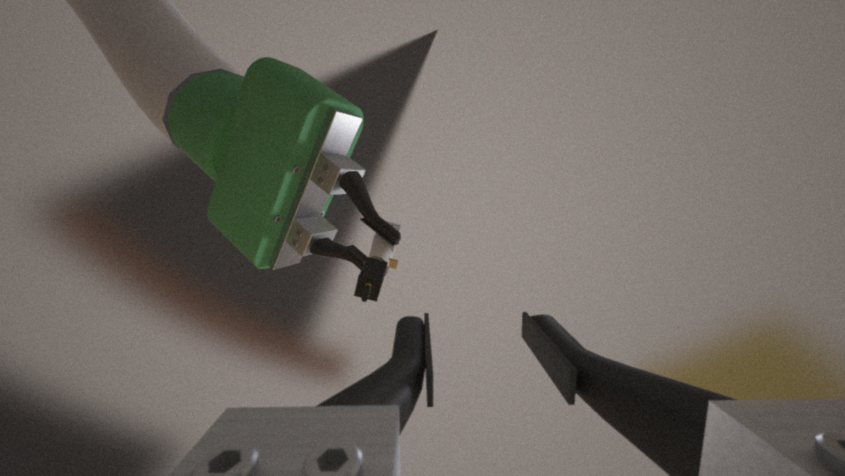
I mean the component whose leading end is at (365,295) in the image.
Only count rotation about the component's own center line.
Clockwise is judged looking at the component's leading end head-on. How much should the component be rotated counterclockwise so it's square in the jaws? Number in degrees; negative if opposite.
-13
